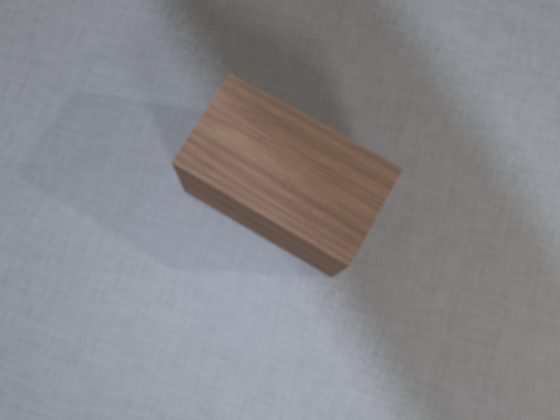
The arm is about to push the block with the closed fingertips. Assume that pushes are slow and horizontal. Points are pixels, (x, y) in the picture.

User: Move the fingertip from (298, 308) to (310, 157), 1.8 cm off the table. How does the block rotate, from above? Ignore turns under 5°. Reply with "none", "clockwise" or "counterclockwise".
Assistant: counterclockwise
